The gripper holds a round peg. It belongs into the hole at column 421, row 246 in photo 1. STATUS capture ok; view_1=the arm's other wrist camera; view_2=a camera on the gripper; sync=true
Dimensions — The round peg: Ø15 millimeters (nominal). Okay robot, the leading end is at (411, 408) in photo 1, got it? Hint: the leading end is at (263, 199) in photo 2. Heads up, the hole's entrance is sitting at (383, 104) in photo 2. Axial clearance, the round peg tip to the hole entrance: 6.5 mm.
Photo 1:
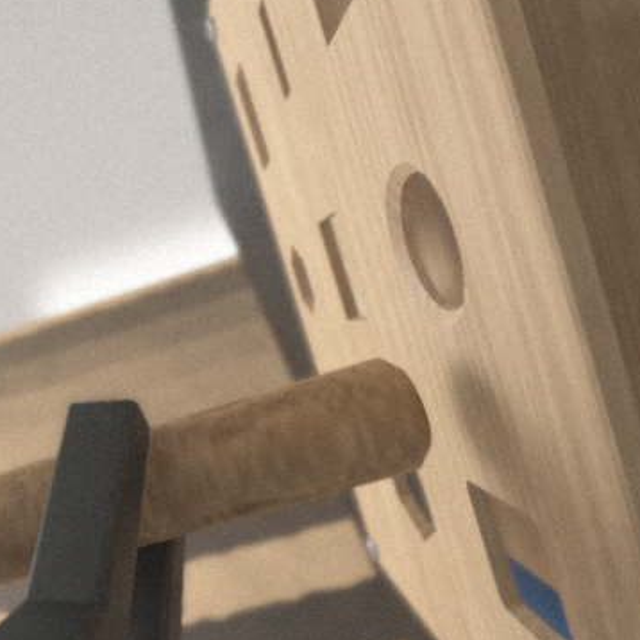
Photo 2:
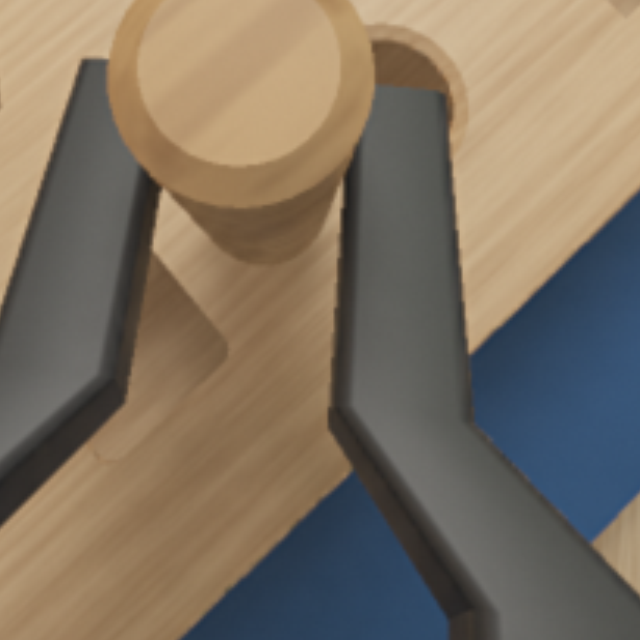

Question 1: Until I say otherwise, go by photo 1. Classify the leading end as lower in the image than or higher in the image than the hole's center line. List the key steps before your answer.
Leading end at (411, 408), hole at (421, 246)
Gap along the axis ≈ 6.5 mm
Pushed straight in, it lands at (463, 393)
Its miss has a component of 153.2 px toward the bottom of the picture
Scale that way ≈ 8.05 px/mm
Offset = 153.2 / 8.05 = 19.0 mm
So: Lower
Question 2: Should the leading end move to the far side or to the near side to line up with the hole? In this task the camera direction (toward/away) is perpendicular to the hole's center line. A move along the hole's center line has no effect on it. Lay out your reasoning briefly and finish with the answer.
Photo 1: leading end at (411, 408), hole at (421, 246)
Photo 2: leading end at (263, 199), hole at (383, 104)
Let g be the gap along the axis, d the offset away from photo 1's camera, and s the offset downward in photo 1
s ≈ 19.0 mm
In photo 1 it looks 6.4 mm out along the axis: 0.94 g + 0.33 d - 0.04 s = 6.4
In photo 2 it looks -7.9 mm across the axis (right is positive): -0.96 d - 0.27 s = -7.9
Solving: g = 6.6 mm, d = 2.9 mm
So: Near side
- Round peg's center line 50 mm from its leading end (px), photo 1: (47, 514)
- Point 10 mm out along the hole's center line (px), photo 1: (340, 272)
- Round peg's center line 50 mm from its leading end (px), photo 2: (249, 123)
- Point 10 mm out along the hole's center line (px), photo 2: (391, 88)
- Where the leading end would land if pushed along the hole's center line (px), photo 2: (264, 205)
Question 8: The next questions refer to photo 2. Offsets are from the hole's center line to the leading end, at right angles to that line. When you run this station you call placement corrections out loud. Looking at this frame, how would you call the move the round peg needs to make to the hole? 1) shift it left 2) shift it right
2
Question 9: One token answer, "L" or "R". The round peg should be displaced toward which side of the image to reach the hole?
R
